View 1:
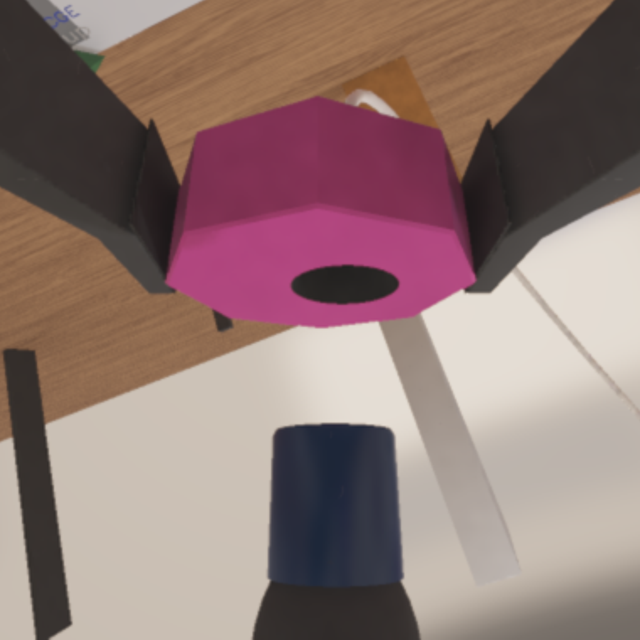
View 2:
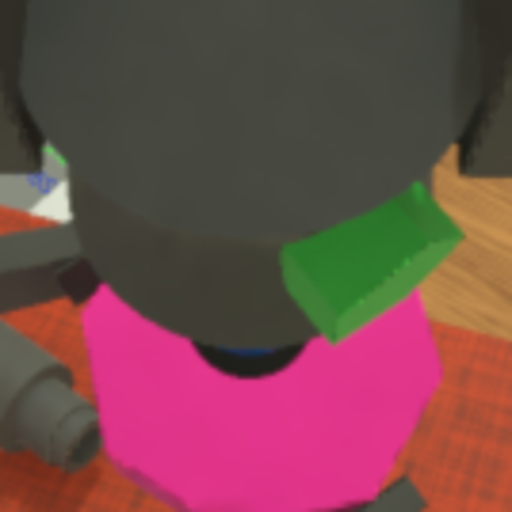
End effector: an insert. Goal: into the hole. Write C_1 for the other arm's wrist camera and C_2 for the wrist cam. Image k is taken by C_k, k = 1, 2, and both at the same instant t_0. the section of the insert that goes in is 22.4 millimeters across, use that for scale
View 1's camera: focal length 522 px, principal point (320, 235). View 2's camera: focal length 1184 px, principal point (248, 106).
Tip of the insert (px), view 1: (333, 430)
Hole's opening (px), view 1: (344, 286)
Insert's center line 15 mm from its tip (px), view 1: (334, 523)
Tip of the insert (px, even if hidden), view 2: (249, 286)
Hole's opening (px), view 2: (249, 315)
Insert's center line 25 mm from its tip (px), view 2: (249, 232)
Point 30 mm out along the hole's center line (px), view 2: (250, 263)
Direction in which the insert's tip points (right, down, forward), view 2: [0.00, 0.44, 0.90]
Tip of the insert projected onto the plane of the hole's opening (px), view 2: (249, 334)
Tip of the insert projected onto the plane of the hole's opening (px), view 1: (332, 282)
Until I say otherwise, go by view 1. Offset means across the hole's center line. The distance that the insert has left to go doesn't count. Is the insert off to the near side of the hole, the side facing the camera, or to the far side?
near
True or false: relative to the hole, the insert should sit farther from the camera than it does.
True
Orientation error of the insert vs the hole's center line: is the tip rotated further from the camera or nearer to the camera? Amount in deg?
0 degrees
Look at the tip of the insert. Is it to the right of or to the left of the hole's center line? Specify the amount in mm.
2.7 mm left
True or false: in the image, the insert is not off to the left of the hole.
False
